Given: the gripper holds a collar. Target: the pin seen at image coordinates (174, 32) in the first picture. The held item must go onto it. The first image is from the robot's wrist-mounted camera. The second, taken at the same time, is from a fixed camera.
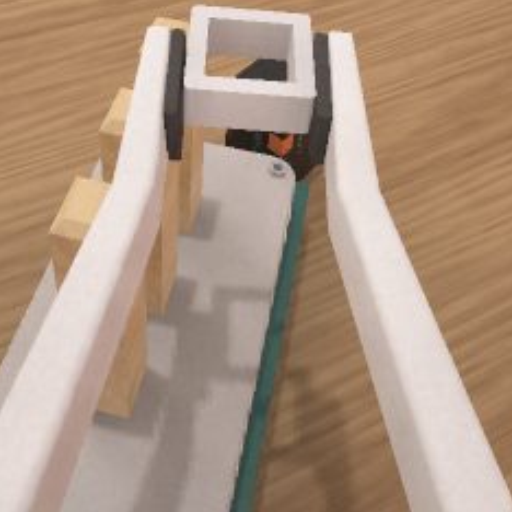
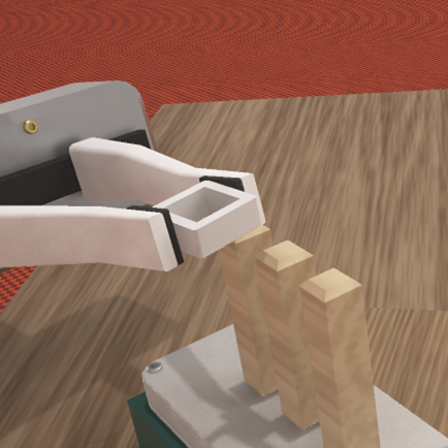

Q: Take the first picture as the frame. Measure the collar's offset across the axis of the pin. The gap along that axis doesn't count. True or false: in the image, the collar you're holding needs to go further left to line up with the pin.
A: True
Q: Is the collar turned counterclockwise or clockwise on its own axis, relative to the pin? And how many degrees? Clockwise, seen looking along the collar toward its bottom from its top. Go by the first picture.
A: 11.2° counterclockwise
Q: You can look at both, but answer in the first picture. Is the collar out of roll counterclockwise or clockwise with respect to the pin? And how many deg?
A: 11.2° counterclockwise
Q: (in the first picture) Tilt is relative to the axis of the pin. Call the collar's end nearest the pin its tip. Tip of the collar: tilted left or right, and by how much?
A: Left by 1.7°
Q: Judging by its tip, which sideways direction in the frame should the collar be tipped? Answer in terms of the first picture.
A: Right
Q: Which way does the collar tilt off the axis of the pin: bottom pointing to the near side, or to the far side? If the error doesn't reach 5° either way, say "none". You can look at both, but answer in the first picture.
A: none
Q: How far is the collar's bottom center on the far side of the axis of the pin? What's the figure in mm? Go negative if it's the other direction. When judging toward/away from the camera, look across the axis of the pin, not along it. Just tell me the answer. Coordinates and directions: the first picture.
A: -29.7
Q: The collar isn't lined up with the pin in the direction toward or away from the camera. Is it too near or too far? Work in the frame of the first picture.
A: Too near
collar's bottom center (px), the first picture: [246, 85]
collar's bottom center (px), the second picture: [207, 232]
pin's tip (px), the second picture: [329, 279]
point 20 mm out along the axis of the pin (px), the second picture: [321, 213]
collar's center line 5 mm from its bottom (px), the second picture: [203, 216]
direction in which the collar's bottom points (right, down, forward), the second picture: [0.08, 0.88, 0.47]
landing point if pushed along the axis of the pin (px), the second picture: [215, 273]
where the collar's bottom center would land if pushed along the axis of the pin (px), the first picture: [241, 137]
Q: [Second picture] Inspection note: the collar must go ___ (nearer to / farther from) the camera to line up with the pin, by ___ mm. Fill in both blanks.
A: Nearer to, 13.6 mm
